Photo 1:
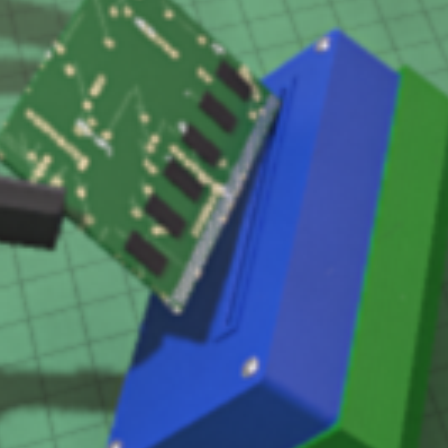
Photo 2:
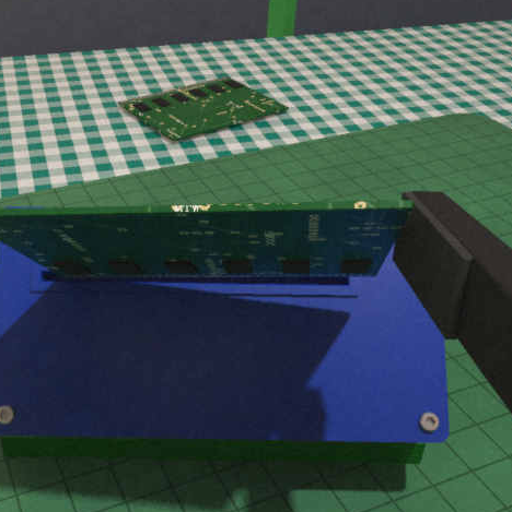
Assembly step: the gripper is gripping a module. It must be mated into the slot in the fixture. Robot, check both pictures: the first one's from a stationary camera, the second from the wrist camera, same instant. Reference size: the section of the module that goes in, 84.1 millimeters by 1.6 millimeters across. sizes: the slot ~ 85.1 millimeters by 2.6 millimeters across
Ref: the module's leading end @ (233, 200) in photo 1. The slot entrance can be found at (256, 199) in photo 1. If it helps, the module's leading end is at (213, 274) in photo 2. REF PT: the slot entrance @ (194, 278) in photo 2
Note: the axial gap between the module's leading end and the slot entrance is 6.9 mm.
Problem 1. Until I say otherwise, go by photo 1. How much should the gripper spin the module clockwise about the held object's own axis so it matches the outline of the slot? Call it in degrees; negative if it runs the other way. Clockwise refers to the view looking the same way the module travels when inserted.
-1
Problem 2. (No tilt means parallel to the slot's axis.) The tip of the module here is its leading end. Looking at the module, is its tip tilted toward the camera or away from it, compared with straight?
toward
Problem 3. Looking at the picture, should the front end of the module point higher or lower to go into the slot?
higher
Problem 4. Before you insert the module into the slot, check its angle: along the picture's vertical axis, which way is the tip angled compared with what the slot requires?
Down
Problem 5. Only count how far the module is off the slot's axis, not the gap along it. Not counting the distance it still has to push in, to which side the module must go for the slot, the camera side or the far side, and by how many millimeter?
To the far side, 3 mm.
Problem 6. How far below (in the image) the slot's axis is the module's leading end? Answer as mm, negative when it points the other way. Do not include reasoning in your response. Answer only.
4
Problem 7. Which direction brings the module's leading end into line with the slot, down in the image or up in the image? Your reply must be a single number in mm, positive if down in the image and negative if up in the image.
-4
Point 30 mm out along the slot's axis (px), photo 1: (170, 141)
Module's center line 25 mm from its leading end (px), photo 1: (165, 140)
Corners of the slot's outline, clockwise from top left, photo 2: (45, 271), (344, 275), (344, 284), (45, 280)
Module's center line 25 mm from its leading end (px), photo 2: (200, 254)
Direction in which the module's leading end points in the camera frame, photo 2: [0.17, 0.19, 0.97]
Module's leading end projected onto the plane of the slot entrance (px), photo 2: (212, 278)
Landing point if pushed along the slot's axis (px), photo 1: (252, 213)
